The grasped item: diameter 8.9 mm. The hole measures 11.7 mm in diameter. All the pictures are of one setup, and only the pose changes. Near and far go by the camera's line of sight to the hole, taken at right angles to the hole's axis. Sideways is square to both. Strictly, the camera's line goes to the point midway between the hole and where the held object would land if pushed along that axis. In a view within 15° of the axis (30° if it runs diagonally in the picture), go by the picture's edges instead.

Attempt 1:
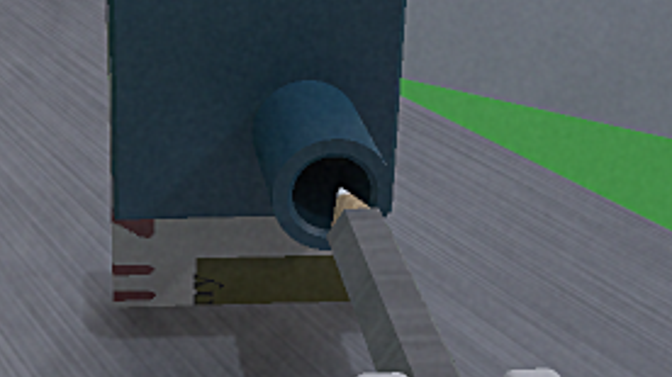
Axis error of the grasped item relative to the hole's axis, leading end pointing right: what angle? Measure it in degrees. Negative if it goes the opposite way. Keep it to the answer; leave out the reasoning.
0
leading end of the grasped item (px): (341, 191)

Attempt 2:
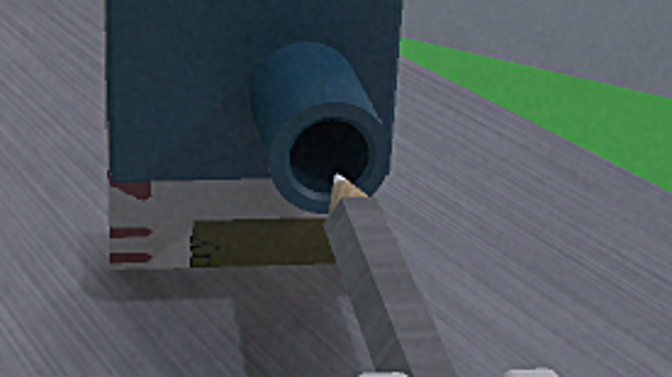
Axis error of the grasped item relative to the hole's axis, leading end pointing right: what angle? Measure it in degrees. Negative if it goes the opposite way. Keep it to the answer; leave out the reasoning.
0
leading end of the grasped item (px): (337, 177)

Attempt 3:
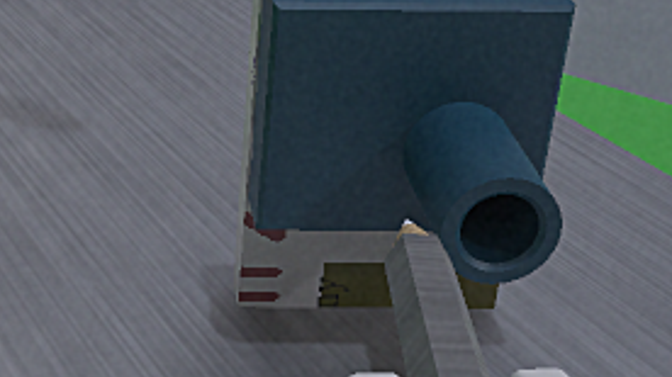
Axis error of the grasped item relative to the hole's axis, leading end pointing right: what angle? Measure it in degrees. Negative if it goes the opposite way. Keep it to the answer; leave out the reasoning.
2
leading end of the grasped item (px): (407, 223)

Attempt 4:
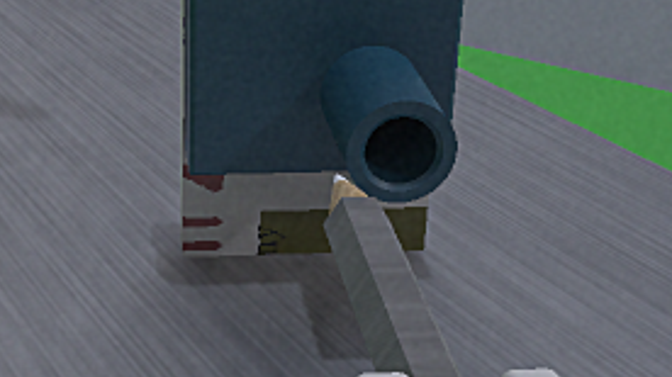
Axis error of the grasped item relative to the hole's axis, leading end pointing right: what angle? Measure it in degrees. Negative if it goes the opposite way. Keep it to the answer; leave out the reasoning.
0
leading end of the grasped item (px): (337, 177)

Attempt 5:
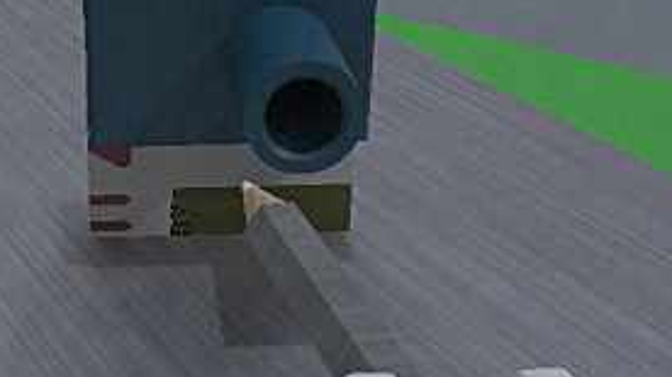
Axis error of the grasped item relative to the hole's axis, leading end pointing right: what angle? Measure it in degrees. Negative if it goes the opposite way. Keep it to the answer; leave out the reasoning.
-9
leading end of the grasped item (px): (245, 184)

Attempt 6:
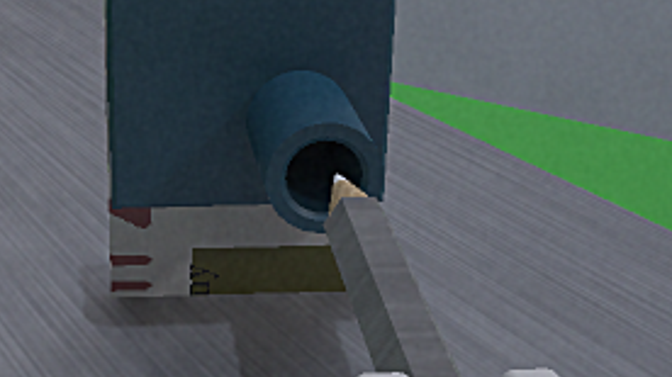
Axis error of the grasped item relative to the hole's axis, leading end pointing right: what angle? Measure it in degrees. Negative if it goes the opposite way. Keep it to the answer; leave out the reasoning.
1
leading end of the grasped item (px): (337, 177)
